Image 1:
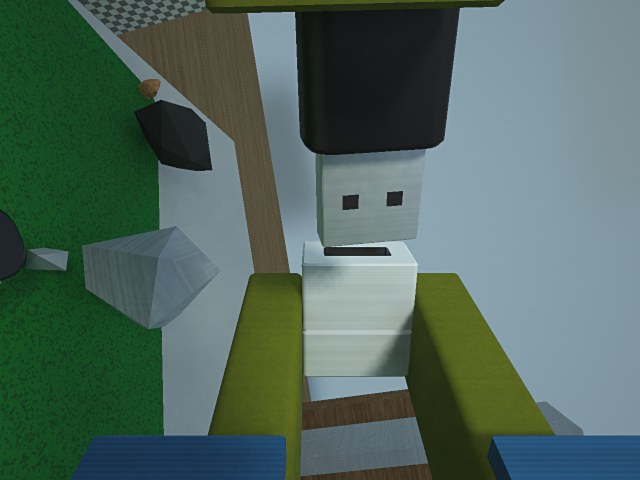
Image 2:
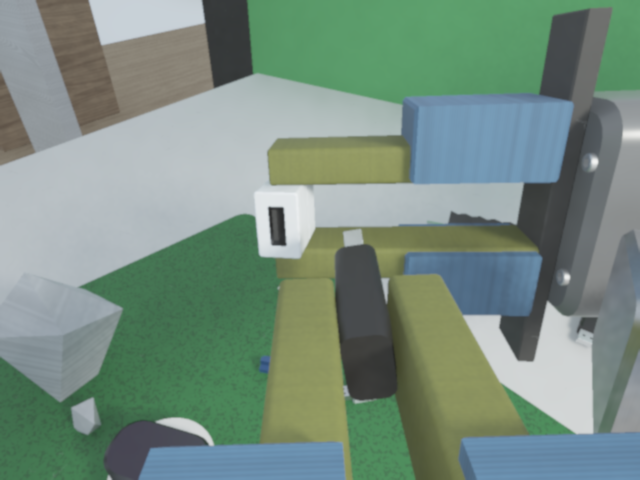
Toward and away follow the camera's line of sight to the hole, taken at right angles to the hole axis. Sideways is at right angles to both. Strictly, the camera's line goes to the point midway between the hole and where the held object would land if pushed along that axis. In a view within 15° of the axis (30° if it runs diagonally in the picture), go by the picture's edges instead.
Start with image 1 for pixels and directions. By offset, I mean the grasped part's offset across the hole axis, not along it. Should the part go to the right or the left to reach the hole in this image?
The left
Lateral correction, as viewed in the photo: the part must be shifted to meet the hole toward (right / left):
Left
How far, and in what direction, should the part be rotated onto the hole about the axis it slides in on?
8 degrees clockwise
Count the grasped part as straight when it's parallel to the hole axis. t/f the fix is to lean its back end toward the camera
false
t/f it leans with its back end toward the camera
true
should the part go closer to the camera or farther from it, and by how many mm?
farther from the camera, 24 mm
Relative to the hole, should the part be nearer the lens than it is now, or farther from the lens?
Farther
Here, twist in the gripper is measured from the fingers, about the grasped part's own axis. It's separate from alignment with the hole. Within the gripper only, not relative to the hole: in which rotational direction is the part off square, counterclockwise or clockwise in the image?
Counterclockwise
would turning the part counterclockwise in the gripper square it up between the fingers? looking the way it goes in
no
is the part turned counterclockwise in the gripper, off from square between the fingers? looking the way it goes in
yes
